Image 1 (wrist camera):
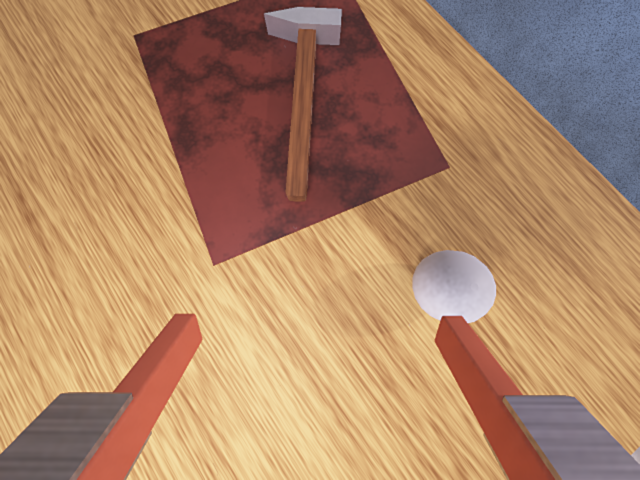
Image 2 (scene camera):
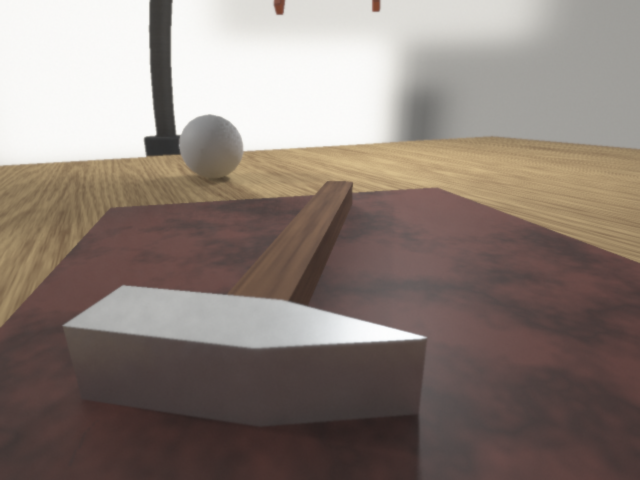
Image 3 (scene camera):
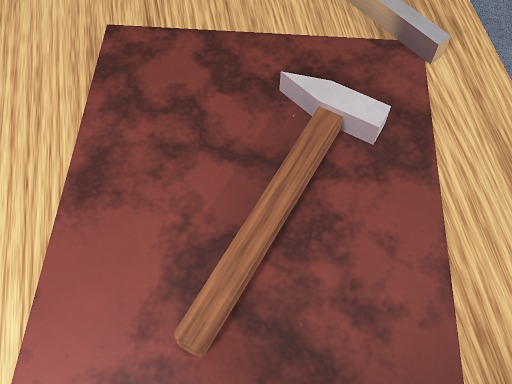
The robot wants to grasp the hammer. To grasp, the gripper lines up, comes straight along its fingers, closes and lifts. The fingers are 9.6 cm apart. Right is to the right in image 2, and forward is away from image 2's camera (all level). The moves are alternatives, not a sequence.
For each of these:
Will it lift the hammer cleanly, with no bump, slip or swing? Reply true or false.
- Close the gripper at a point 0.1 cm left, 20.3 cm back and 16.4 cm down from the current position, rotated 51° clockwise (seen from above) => false
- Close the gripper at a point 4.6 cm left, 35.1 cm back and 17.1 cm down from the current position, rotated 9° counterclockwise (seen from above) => true
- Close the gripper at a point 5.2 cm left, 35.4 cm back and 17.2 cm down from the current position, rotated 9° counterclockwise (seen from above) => true
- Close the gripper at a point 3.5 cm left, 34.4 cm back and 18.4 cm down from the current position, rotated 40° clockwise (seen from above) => false
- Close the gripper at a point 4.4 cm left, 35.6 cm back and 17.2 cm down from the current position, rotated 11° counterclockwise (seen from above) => true
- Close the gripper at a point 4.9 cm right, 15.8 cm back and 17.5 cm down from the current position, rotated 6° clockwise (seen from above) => false
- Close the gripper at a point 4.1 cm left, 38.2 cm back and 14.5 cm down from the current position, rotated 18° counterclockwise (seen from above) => false
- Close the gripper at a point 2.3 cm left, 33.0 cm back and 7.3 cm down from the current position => false
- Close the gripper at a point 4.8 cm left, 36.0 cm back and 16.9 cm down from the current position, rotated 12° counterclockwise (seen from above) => true
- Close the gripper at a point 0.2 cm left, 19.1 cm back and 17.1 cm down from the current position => false
